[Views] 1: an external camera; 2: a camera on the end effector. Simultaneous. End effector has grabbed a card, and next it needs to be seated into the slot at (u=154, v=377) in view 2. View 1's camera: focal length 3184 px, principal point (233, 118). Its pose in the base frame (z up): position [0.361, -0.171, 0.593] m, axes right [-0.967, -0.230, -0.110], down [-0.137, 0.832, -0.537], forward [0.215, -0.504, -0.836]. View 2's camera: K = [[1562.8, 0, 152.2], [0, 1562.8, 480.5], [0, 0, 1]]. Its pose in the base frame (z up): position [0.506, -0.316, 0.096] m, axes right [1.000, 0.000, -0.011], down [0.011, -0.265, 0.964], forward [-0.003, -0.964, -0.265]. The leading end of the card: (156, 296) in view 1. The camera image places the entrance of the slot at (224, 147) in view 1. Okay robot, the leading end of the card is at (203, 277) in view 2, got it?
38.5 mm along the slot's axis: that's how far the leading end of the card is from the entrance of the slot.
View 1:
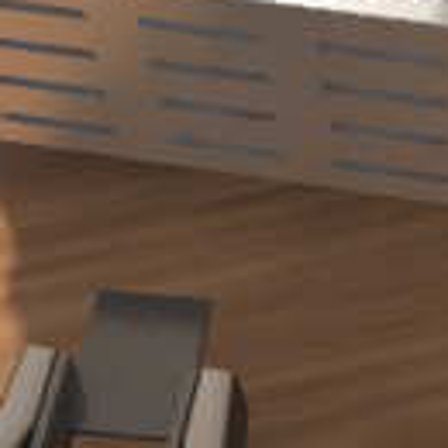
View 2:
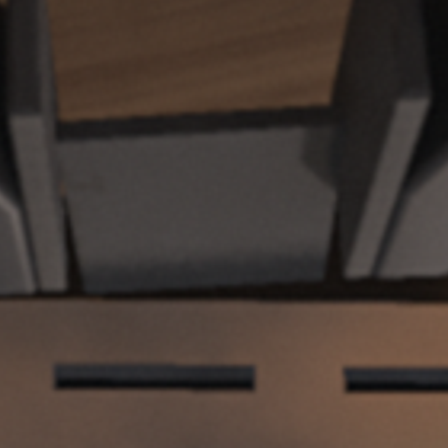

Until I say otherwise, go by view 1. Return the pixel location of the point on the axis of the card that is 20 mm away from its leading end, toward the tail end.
(135, 383)
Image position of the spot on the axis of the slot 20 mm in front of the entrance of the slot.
(202, 228)
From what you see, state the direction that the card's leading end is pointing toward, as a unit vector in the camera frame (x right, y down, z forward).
[0.19, -0.84, 0.51]
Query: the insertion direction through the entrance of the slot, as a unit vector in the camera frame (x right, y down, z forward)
[0.23, -0.83, 0.50]
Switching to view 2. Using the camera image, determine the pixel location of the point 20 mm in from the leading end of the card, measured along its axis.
(201, 188)
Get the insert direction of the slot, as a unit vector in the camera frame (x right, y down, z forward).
[0.00, 0.26, 0.96]
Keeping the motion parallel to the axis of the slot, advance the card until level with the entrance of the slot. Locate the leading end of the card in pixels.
(193, 397)
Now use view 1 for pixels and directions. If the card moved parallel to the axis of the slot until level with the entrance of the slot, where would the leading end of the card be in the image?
(200, 137)
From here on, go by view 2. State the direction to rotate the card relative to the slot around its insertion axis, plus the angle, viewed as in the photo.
clockwise, 3°
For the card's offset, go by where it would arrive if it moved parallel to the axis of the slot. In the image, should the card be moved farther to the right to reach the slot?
No
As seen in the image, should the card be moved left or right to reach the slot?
Left
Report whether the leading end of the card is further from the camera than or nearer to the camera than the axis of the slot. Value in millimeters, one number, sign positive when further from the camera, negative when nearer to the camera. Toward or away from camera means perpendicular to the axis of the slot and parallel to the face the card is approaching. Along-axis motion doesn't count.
-2.4
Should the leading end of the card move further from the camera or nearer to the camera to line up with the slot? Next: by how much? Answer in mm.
further, 2.4 mm
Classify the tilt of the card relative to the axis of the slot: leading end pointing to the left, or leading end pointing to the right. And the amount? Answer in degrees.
right, 2°
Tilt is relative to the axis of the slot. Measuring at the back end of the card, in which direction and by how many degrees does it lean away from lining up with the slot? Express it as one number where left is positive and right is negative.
+2°
